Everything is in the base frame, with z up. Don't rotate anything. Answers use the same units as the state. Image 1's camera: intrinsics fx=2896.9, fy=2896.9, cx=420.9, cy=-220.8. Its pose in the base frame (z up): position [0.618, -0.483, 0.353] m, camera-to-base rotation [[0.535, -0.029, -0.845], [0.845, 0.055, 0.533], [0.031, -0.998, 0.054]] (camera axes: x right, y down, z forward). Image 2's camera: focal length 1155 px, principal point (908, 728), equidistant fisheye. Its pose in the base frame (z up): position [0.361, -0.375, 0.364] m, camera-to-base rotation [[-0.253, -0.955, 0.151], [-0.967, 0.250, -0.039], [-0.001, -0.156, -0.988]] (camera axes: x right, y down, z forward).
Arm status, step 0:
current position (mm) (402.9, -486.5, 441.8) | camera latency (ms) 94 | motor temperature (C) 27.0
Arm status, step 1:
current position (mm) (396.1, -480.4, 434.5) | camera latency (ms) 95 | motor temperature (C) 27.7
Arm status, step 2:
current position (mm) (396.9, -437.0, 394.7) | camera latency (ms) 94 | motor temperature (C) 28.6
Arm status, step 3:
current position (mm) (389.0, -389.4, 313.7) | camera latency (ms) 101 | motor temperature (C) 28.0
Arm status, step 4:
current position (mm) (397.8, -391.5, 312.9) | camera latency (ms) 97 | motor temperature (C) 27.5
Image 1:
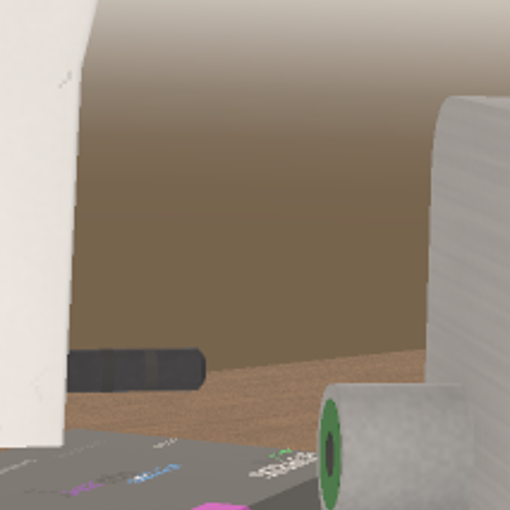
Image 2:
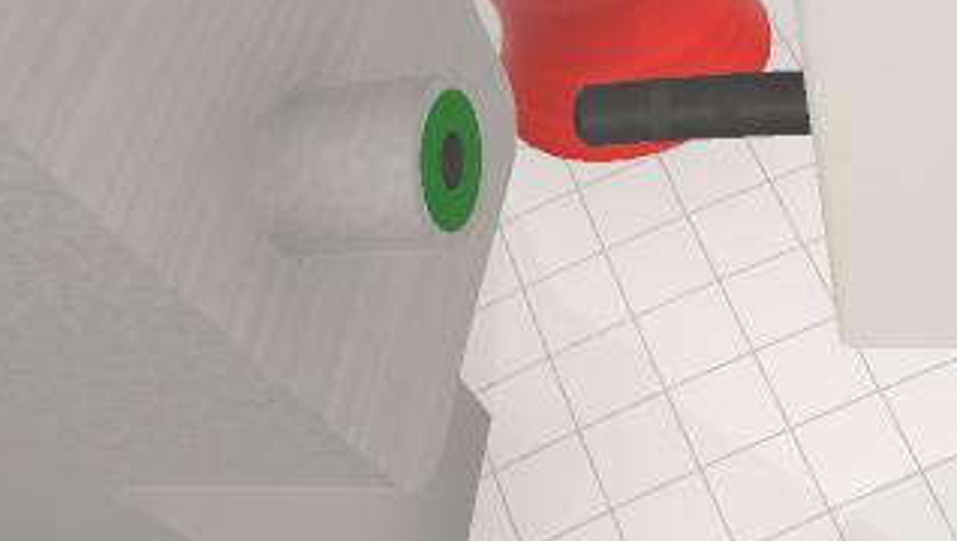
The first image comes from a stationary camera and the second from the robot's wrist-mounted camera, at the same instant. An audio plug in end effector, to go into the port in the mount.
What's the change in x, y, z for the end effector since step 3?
(8.8, -2.1, -0.8)
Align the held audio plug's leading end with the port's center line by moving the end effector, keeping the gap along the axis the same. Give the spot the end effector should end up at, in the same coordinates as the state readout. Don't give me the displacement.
(400.1, -392.3, 306.3)
